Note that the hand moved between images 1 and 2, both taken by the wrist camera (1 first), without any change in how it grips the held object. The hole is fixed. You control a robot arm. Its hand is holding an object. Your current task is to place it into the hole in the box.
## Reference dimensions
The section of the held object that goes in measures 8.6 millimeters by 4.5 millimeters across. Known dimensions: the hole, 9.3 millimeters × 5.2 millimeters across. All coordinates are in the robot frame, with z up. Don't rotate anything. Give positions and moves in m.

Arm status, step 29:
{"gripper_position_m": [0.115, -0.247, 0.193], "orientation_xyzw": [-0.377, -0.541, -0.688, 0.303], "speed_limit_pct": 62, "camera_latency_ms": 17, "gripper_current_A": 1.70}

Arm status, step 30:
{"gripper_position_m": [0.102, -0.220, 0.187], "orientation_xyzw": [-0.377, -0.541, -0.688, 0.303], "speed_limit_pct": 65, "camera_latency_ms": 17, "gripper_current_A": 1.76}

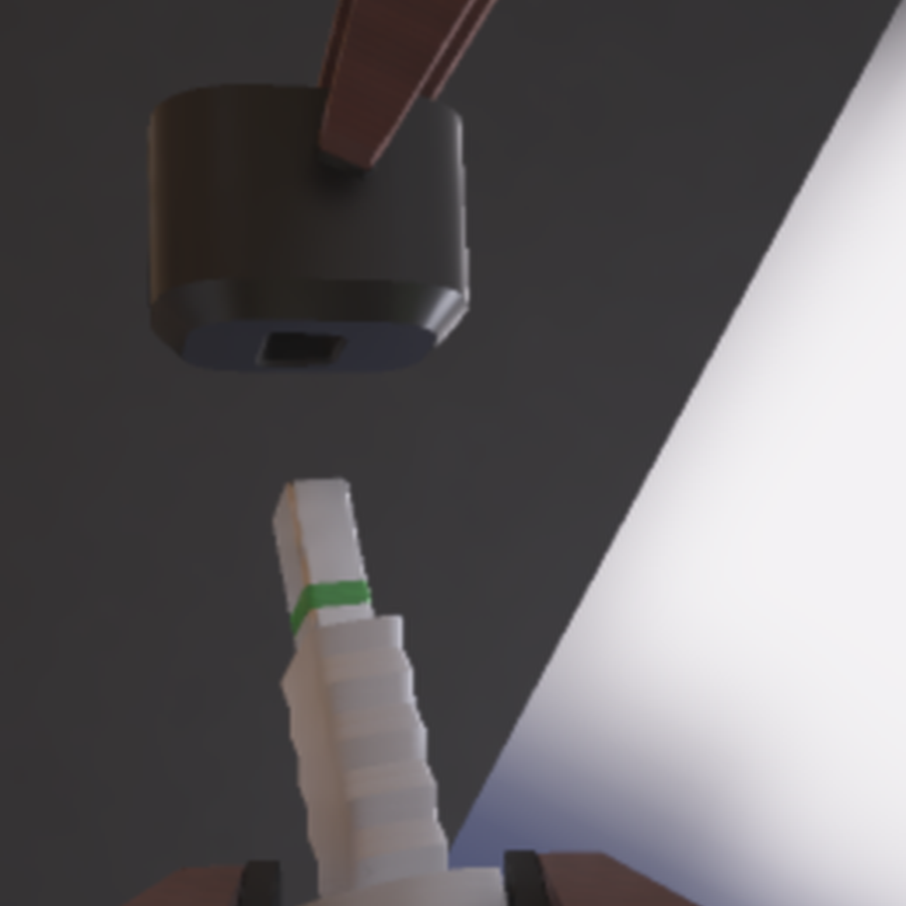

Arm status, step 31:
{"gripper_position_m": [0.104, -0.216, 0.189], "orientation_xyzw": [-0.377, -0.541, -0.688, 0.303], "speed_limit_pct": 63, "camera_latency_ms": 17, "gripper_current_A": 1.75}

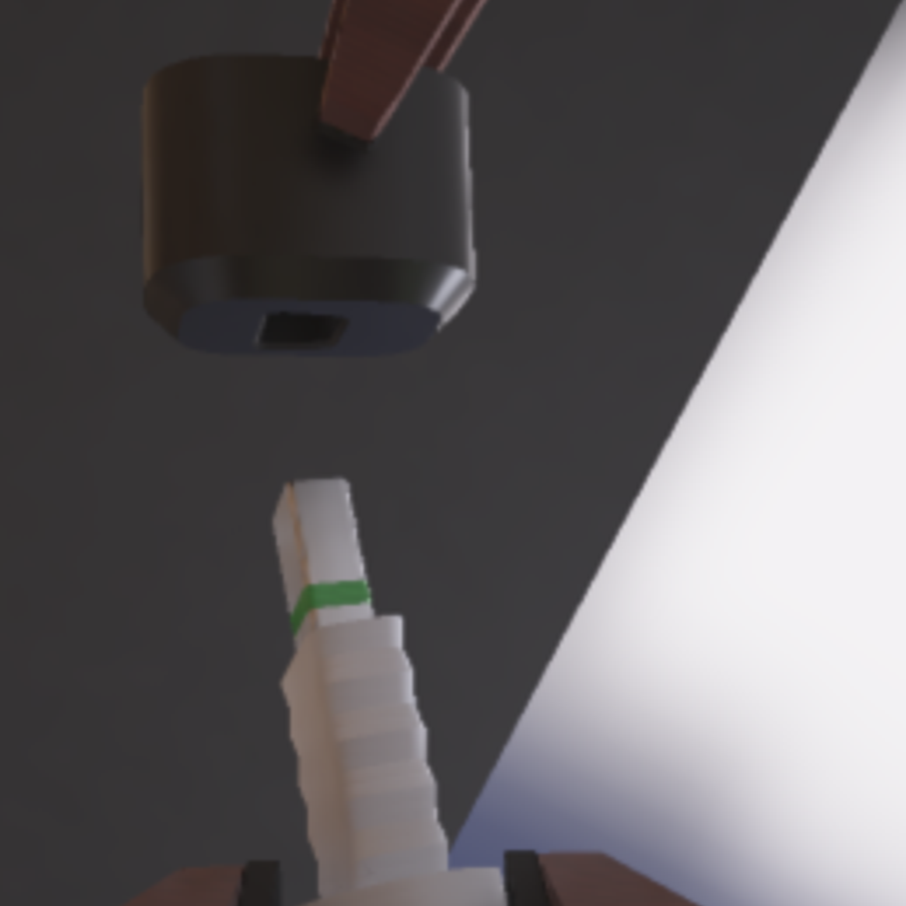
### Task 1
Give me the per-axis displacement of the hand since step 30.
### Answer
[0.002, 0.004, 0.002]
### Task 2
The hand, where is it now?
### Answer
[0.104, -0.216, 0.189]
